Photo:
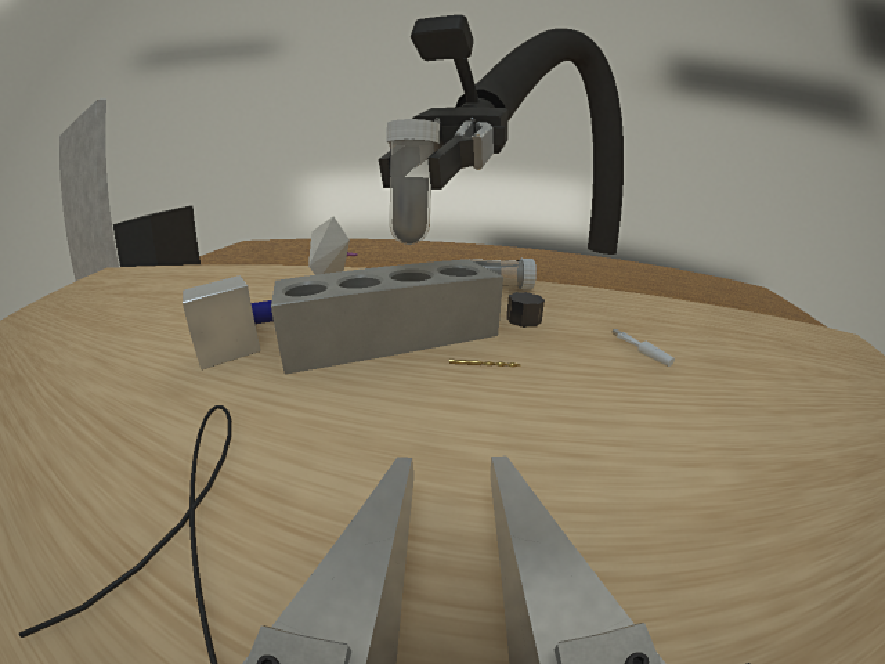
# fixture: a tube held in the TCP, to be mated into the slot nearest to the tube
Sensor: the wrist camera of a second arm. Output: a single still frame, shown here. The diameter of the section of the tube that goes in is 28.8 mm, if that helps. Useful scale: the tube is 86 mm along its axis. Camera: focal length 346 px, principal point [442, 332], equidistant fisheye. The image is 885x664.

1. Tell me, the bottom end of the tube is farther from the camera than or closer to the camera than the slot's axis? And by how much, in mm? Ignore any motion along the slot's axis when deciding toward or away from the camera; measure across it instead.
Unclear from this view: somewhere between 16.0 mm closer and 0.0 mm. I'd look again from closer, or from another side.
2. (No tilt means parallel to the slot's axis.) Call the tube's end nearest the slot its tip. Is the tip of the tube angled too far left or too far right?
Too far left
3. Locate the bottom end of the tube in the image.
[409, 244]
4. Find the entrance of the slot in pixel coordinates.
[411, 275]
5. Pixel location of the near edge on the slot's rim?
[411, 280]
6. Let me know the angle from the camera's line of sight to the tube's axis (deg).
81°
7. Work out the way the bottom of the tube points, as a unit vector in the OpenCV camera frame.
[-0.05, 0.92, 0.40]
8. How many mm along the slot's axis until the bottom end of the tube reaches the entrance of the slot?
24.3 mm
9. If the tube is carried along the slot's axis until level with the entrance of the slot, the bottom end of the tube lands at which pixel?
[409, 276]
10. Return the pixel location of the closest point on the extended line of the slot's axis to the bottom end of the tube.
[411, 243]
